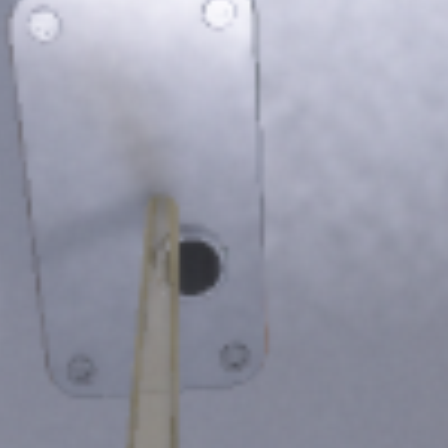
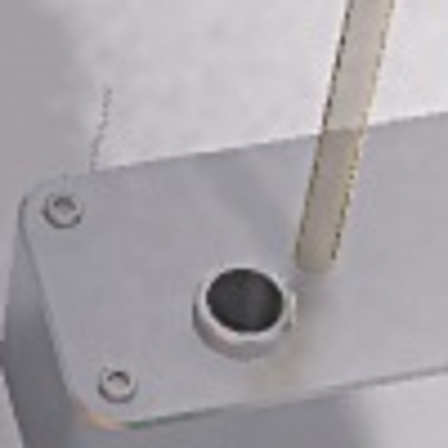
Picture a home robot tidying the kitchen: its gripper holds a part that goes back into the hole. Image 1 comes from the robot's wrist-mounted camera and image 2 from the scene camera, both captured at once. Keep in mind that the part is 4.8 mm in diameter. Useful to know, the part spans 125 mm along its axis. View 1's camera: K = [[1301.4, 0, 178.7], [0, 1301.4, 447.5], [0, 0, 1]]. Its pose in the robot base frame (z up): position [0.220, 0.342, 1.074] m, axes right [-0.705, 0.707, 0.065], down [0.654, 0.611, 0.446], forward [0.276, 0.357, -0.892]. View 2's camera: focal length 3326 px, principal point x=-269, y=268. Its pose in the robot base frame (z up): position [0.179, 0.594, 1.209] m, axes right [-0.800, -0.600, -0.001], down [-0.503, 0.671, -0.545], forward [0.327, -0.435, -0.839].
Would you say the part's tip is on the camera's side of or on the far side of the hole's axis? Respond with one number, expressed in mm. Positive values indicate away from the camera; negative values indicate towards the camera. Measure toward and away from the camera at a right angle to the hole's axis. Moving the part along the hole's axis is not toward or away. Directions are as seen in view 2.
8
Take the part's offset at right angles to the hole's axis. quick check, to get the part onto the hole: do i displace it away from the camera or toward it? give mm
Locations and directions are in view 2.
toward the camera, 8 mm
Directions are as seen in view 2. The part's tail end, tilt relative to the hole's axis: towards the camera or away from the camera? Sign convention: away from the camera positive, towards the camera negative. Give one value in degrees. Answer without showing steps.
4
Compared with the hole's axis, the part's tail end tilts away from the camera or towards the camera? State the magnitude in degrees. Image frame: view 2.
4 degrees away
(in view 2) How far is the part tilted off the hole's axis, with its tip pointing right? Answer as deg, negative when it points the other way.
1
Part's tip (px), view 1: x=162, y=209
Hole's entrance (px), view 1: x=191, y=268
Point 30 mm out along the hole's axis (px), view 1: x=209, y=343
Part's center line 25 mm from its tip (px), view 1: x=160, y=264
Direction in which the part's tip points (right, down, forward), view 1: [0.00, -0.44, 0.90]
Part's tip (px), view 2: x=314, y=258
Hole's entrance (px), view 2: x=245, y=301
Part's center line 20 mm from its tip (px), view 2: x=338, y=149
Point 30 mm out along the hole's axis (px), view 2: x=281, y=149
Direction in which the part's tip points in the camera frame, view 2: [0.01, 0.60, 0.80]
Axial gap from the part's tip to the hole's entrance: 0 mm
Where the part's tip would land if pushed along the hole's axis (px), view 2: x=314, y=259
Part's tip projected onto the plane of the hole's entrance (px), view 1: x=162, y=209
